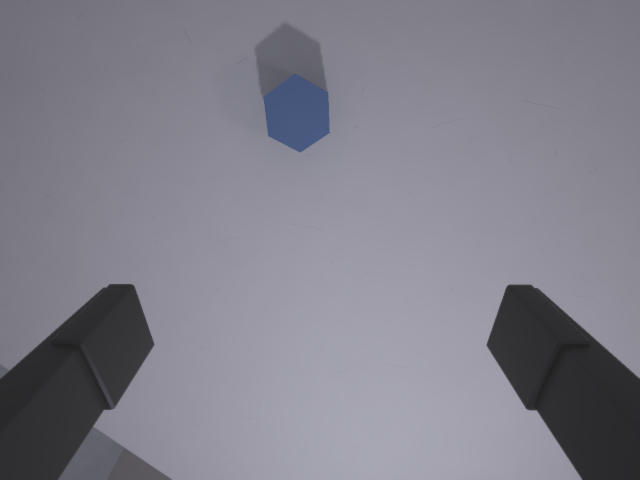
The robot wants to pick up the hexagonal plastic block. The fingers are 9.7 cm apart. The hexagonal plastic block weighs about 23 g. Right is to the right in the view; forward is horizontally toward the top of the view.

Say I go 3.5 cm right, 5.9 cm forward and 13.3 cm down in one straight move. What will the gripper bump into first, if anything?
The hexagonal plastic block
